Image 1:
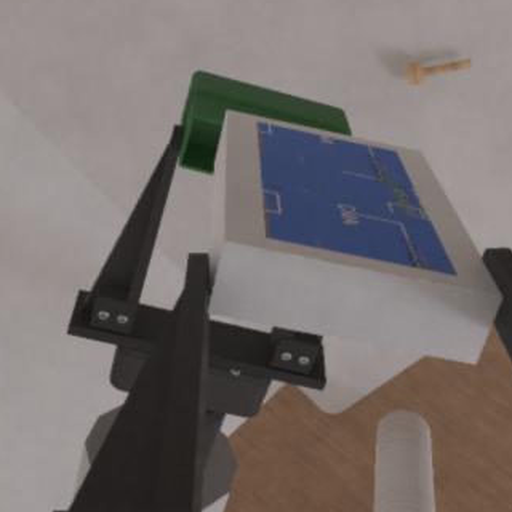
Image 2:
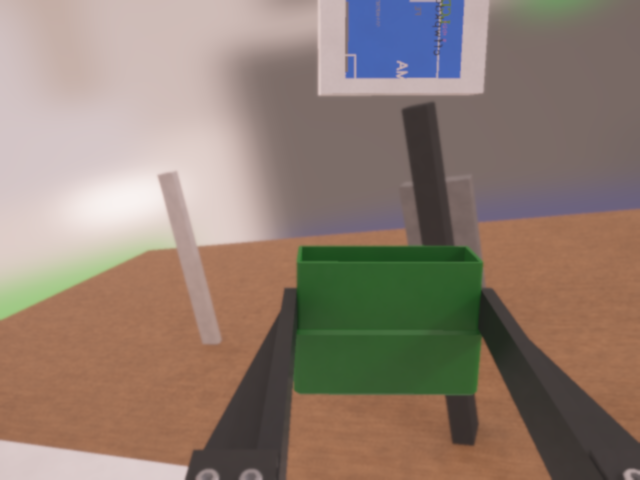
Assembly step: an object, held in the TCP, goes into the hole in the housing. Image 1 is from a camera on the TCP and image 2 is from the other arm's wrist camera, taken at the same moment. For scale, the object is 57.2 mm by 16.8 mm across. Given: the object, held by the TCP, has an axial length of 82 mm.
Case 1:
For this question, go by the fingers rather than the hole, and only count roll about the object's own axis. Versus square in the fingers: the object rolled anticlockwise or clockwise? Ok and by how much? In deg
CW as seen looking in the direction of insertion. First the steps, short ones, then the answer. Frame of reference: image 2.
Across its leading end, its midline runs from [319, 94] to [475, 94]
Square in the fingers, that would run from [322, 93] to [467, 94]
So it's rolled about 14° clockwise
Answer: clockwise, 14 deg
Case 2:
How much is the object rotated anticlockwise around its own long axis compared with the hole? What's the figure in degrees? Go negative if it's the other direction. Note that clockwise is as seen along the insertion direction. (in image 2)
3
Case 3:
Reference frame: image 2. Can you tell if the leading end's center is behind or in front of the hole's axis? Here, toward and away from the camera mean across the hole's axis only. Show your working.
Image 2: leading end at [397, 94], hole at [386, 253]
Image 1: leading end at [317, 157], hole at [267, 161]
Let g be the gap along the axis, d the offset away from image 2's camera, and s the offset to the right in image 2
s ≈ 1.9 mm
In image 2 it looks 58.3 mm out along the axis: 0.96 g + 0.28 d = 58.3
In image 1 it looks 0.0 mm out along the axis: 0.4 g - 0.81 d + 0.44 s = 0.0
Solving: g = 52.8 mm, d = 27.1 mm
Answer: behind
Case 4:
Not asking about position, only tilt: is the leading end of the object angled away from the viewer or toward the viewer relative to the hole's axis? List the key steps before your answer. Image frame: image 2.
Leading end at [397, 94]
30 mm back along its center line: [400, 5]
If it were straight, that would be at [401, 5]
The difference has a component of 0.4 px away from the viewer
At about 0.47 px/mm, that's 0.4 / 0.47 = 0.9 mm
Its rear end leans asin(0.9 / 30) = 2° that way, so its leading end points toward the viewer
Answer: toward
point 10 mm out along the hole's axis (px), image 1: [268, 173]
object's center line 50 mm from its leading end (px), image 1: [337, 234]
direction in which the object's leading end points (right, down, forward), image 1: [-0.01, -0.42, 0.91]
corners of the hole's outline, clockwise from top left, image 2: [302, 246], [465, 246], [479, 261], [300, 261]
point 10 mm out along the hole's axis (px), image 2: [387, 225]
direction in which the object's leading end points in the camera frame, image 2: [0.00, 0.97, 0.23]
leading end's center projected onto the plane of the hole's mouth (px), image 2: [392, 234]
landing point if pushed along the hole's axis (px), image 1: [304, 97]
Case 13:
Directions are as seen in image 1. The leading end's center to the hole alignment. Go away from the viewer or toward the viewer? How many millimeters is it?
away, 21.9 mm
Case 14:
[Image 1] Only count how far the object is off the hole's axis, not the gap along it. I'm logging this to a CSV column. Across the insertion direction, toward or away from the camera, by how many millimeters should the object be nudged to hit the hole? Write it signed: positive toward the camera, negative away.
-21.9
